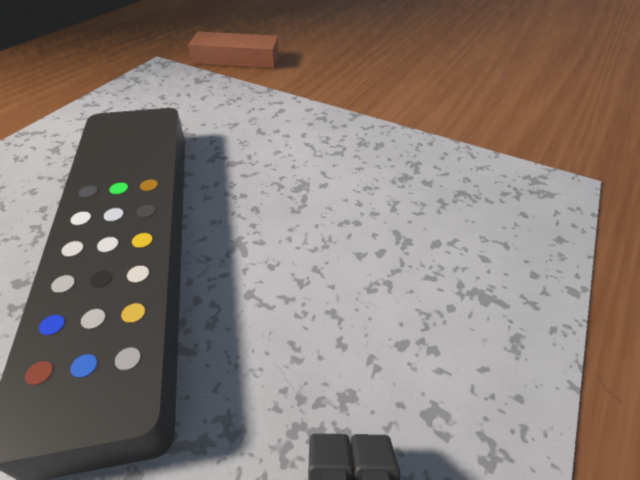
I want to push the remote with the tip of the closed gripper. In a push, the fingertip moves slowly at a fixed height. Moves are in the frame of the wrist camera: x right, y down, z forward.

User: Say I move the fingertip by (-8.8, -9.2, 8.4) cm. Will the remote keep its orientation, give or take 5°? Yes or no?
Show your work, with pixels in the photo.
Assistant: The push goes from (349, 451) to (149, 168).
In the photo, it goes mostly up.
The center of mass is at (119, 237).
The push's line passes right of the center of mass.
Pushing up, right of the center of mass, turns it counterclockwise.
Answer: No

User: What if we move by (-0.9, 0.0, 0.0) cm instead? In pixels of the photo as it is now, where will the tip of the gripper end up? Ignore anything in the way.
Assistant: (316, 451)

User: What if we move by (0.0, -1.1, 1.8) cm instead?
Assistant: (345, 388)

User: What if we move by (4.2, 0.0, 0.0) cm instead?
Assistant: (501, 451)

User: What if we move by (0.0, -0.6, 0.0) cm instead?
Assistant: (349, 428)
